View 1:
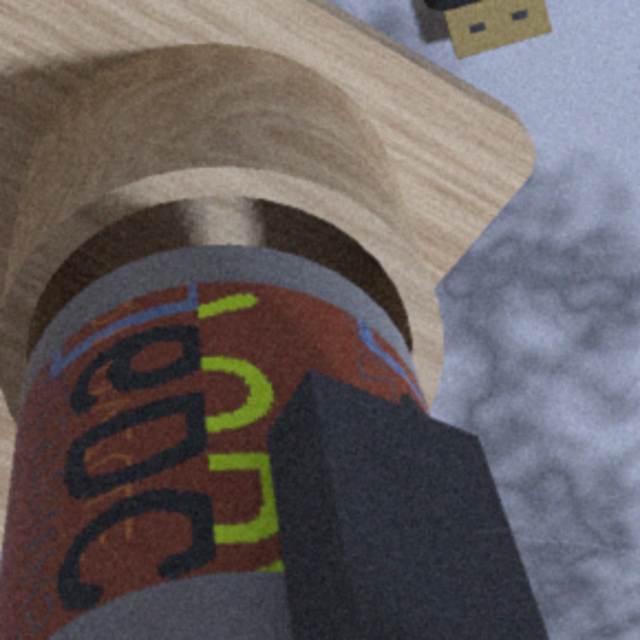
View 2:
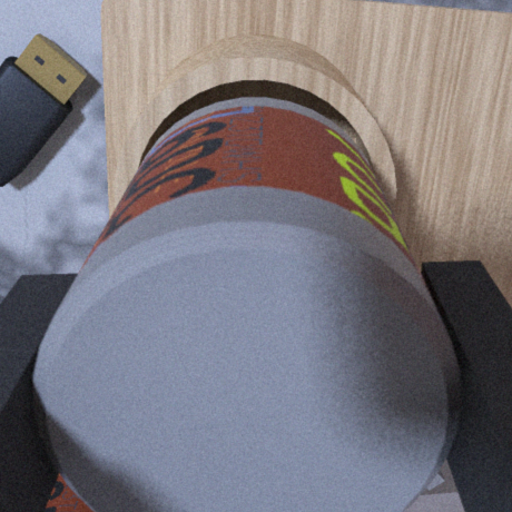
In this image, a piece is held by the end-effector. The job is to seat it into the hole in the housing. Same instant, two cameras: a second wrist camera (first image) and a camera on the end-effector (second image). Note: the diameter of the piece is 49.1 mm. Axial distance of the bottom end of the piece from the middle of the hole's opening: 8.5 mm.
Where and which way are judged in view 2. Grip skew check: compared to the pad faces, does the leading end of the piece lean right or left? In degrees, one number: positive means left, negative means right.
0
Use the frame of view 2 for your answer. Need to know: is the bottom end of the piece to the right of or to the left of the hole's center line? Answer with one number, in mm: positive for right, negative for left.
0.0
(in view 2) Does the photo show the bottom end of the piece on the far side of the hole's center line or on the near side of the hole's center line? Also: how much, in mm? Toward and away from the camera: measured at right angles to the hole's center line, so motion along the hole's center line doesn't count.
Far side, 0.5 mm
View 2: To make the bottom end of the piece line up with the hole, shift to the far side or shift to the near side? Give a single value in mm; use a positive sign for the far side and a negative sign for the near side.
-0.5
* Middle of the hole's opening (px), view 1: [218, 360]
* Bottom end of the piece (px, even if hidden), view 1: [218, 403]
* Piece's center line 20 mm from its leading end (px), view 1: [228, 525]
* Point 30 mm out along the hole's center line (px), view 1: [232, 540]
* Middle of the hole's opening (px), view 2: [256, 204]
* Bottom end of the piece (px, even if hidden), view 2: [256, 222]
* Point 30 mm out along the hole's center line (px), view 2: [257, 267]
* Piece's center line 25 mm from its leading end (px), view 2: [254, 279]
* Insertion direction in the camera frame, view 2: [-0.03, -0.47, 0.88]
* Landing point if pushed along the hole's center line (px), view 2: [256, 206]
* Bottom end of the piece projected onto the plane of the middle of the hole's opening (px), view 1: [215, 358]
